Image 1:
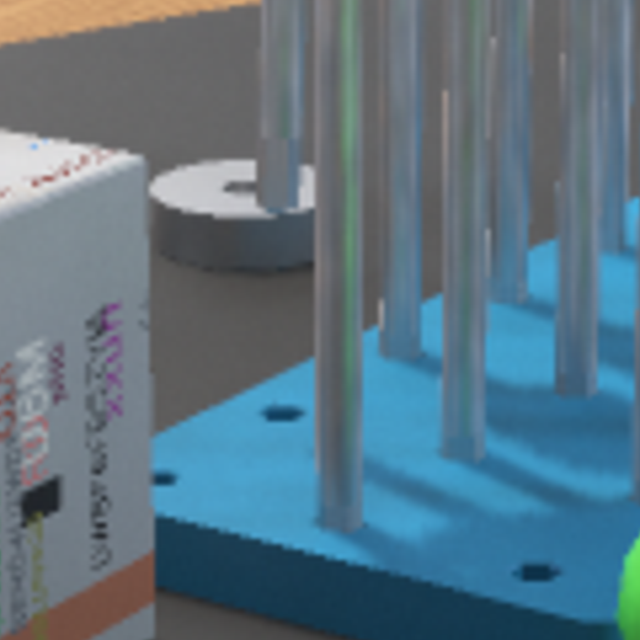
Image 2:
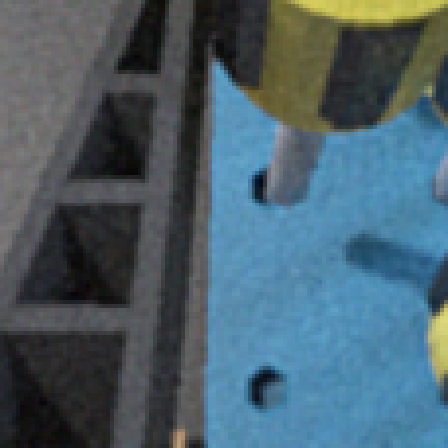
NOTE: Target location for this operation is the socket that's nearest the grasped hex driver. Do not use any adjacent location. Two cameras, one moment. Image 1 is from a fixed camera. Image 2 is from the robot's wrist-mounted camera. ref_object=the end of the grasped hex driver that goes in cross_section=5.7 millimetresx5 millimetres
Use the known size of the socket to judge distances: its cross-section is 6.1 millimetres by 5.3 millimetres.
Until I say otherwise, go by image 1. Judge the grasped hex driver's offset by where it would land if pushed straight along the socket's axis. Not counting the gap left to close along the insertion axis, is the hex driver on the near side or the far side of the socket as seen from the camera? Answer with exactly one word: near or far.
near
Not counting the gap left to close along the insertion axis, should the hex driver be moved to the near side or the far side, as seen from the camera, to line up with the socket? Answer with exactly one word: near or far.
far
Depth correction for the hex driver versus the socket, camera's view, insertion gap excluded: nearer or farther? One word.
farther
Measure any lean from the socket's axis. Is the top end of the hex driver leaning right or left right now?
Right
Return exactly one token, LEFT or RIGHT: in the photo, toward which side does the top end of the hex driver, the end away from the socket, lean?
RIGHT
